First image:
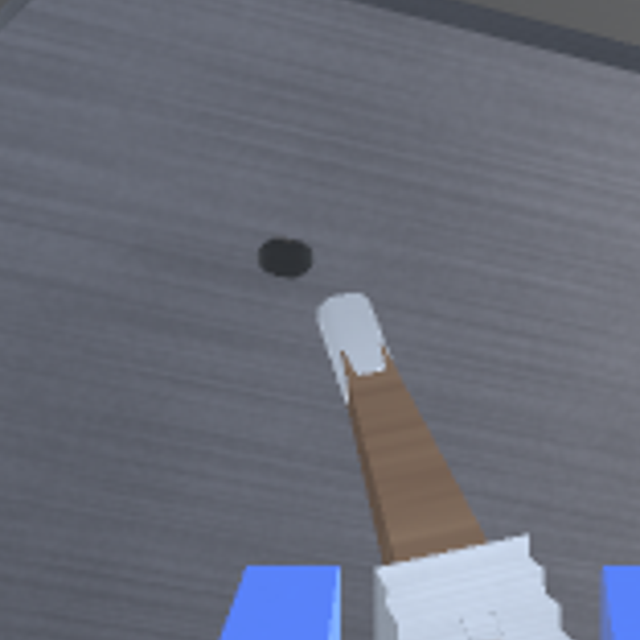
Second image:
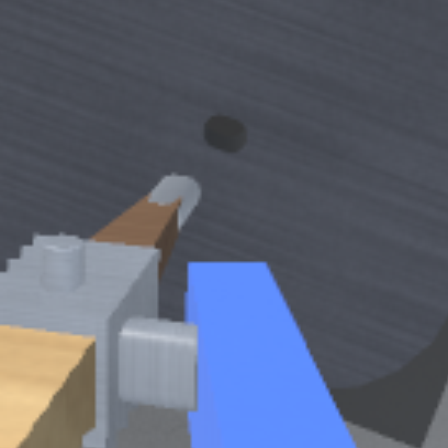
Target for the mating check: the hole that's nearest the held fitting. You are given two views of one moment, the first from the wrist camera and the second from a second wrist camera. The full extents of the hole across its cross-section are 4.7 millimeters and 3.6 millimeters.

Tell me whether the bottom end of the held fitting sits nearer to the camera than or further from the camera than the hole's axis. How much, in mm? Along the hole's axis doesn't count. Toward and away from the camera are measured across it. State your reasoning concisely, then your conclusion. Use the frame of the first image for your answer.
The first image: tip at [343, 309], hole at [285, 258]
The second image: tip at [179, 190], hole at [225, 133]
Let g be the gap along the axis, d the offset away from the first image's camera, and s the offset to the right in the first image
s ≈ 4.3 mm
In the first image it looks 4.1 mm out along the axis: 0.55 g + 0.84 d - 0.02 s = 4.1
In the second image it looks 5.6 mm out along the axis: 0.29 g - 0.95 d + 0.06 s = 5.6
Solving: g = 11.0 mm, d = -2.3 mm
So: nearer, 2.3 mm
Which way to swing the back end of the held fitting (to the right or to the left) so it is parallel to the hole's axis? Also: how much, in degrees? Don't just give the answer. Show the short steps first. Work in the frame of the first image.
Tip at [343, 309]
30 mm back along its center line: [452, 611]
If it were straight, that would be at [371, 604]
The difference has a component of 81.3 px to the right
At about 16.47 px/mm, that's 81.3 / 16.47 = 4.9 mm
Its back end leans asin(4.9 / 30) = 9° that way, so its tip points to the left
So: left, 9°
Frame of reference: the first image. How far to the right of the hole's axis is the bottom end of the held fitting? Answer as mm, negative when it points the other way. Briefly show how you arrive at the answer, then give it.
Tip at [343, 309], hole at [285, 258]
Gap along the axis ≈ 11.1 mm
Pushed straight in, it lands at [335, 229]
Its miss has a component of 52.1 px to the right
Scale that way ≈ 12.24 px/mm
Offset = 52.1 / 12.24 = 4.3 mm
So: 4.3
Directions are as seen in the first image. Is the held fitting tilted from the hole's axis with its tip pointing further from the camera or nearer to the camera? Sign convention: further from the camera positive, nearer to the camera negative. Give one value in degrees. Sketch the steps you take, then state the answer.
If it were straight, the held fitting would be seen about 35° from end-on
It's seen about 39° from end-on
Its back end leans 39 - 35 = 4° further from the camera, so its tip points nearer to the camera
So: -4
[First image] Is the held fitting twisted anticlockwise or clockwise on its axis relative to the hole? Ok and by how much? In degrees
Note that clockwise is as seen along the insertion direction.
anticlockwise, 18°
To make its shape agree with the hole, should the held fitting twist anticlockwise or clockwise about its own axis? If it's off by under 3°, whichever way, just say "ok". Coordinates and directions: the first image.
clockwise
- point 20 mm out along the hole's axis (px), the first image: [292, 416]
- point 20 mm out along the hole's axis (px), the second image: [222, 201]
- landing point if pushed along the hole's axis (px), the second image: [184, 154]
